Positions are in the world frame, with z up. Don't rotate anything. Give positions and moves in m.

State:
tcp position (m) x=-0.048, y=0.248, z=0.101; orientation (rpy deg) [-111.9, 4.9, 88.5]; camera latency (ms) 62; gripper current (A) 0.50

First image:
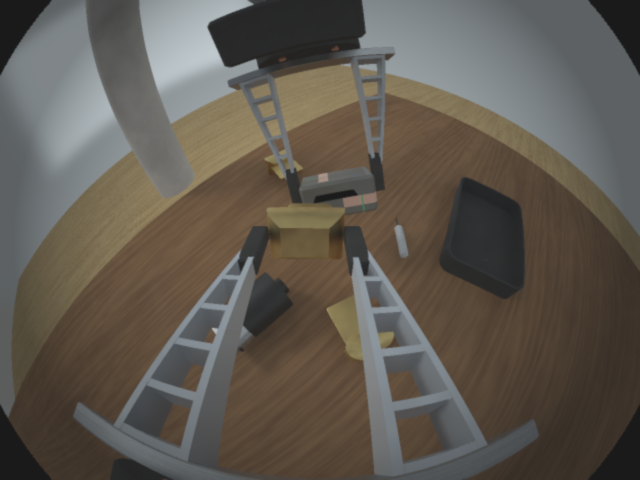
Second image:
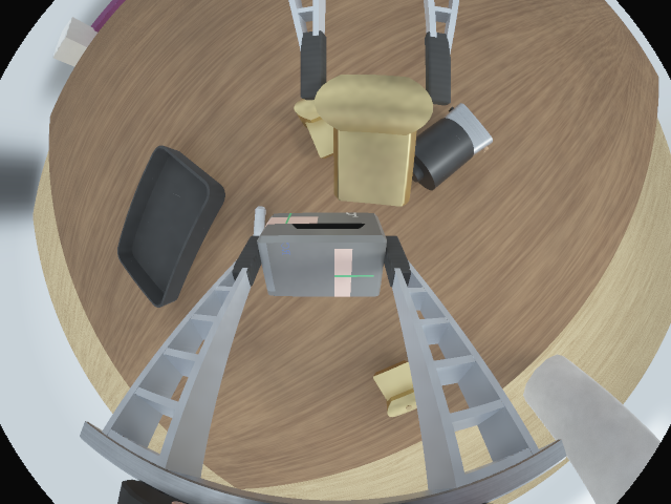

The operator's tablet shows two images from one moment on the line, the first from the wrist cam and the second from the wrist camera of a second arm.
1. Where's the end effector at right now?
x=-0.048, y=0.248, z=0.101

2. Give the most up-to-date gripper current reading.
0.50 A
